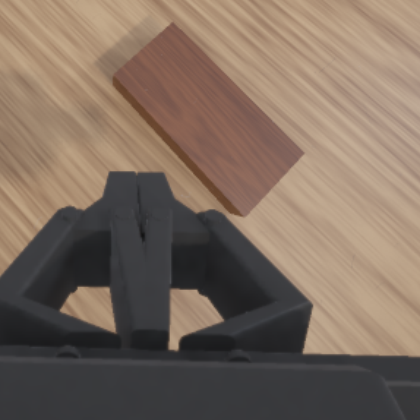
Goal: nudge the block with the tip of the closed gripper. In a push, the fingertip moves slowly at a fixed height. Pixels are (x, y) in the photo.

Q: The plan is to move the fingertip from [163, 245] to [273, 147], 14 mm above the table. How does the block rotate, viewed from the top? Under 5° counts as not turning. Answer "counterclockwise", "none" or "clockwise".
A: counterclockwise
